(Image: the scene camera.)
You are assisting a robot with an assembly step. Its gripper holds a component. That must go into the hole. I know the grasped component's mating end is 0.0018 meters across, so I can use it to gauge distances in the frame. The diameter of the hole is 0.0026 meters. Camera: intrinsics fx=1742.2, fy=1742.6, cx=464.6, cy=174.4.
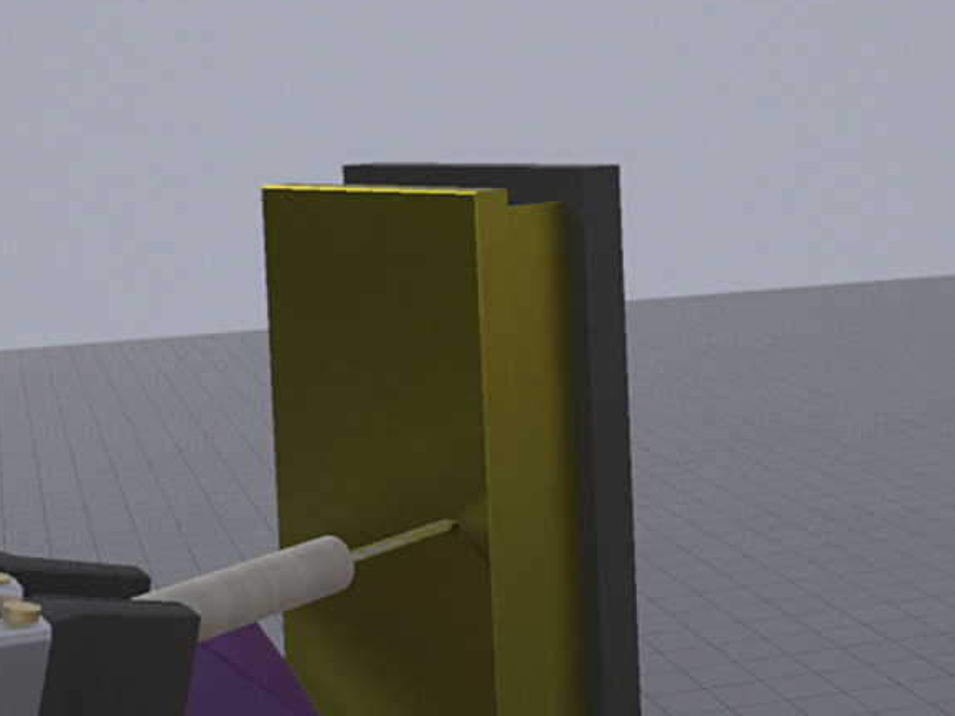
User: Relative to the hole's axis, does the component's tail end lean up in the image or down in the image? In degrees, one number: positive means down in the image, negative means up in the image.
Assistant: 3
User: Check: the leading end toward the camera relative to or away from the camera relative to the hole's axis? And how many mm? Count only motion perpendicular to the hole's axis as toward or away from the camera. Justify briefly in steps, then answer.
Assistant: Leading end at (455, 521), hole at (455, 528)
Gap along the axis ≈ 0.2 mm
Pushed straight in, it lands at (456, 521)
Its miss has a component of 2.6 px toward the camera
Scale that way ≈ 3.35 px/mm
Offset = 2.6 / 3.35 = 0.8 mm
Answer: Toward, 0.8 mm
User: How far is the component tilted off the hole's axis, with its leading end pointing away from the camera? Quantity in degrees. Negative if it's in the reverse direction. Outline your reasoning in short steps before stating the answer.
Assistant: If it were straight, the component would be seen about 54° from end-on
It's seen about 38° from end-on
Its tail end leans 54 - 38 = 16° toward the camera, so its leading end points away from the camera
Answer: 16
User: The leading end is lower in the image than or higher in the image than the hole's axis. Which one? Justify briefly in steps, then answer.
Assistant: Leading end at (455, 521), hole at (455, 528)
Gap along the axis ≈ 0.2 mm
Pushed straight in, it lands at (456, 521)
Its miss has a component of 6.8 px up in the image
Scale that way ≈ 5.74 px/mm
Offset = 6.8 / 5.74 = 1.2 mm
Answer: Higher
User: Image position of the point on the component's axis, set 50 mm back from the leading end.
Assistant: (264, 586)
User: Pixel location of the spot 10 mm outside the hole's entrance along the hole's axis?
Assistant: (410, 539)
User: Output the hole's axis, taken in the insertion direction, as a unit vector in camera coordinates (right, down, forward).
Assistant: [0.78, -0.06, 0.62]
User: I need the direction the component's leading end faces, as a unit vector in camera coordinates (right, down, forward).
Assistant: [0.58, -0.04, 0.81]
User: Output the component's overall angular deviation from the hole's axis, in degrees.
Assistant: 16°
